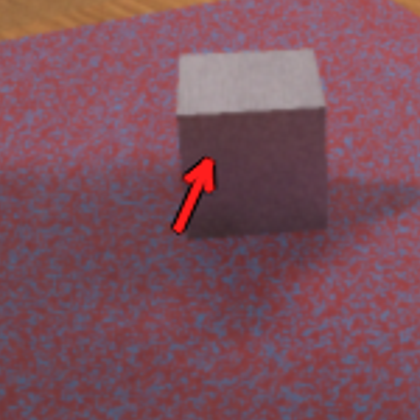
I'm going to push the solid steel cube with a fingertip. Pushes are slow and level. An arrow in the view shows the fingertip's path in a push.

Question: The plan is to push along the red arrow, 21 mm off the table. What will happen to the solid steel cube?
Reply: It slides, and turns clockwise by about 25° (seen from above).
